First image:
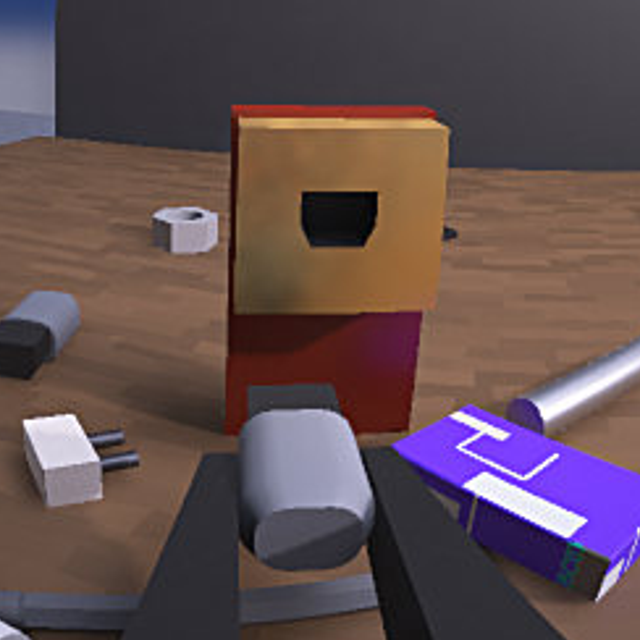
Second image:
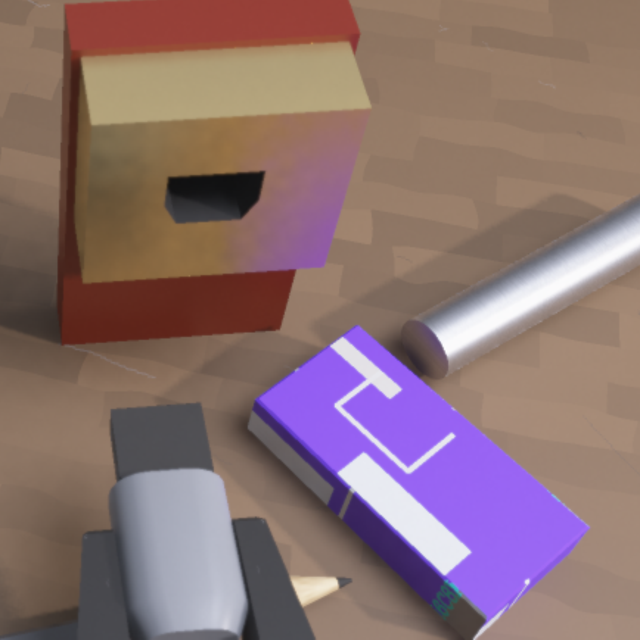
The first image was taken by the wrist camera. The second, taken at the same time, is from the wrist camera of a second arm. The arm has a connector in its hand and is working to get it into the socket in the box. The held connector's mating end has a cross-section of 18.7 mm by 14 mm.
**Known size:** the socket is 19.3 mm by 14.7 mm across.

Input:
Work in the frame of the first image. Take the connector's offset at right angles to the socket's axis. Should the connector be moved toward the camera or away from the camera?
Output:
toward the camera
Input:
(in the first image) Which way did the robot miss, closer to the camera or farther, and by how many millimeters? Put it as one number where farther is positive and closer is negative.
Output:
+32.3 mm
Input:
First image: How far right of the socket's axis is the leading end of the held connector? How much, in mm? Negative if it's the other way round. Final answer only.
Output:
-23.8
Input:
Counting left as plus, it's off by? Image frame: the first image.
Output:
23.8 mm
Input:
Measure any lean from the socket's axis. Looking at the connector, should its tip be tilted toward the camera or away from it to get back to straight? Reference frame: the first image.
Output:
toward
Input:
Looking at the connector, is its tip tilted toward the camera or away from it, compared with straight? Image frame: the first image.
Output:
away
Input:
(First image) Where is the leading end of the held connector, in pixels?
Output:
(289, 411)
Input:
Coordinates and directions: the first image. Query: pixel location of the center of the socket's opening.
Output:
(338, 219)
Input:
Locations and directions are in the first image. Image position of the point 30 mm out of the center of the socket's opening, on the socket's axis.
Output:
(359, 258)
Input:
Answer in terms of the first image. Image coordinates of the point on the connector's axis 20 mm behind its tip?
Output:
(296, 454)
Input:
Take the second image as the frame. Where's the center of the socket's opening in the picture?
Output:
(212, 198)
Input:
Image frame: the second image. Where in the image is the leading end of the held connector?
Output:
(154, 424)
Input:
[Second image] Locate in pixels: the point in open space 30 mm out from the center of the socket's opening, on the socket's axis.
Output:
(239, 320)
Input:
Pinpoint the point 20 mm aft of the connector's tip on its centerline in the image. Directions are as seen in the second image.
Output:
(167, 506)
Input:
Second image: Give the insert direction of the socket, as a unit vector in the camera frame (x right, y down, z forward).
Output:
[-0.09, -0.80, 0.60]
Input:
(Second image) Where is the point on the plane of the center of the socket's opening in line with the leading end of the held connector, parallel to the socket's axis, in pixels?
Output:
(135, 313)
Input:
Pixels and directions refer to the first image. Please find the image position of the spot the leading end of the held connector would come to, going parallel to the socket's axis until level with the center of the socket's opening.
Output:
(281, 356)
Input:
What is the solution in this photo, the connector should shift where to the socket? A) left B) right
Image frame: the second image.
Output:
B
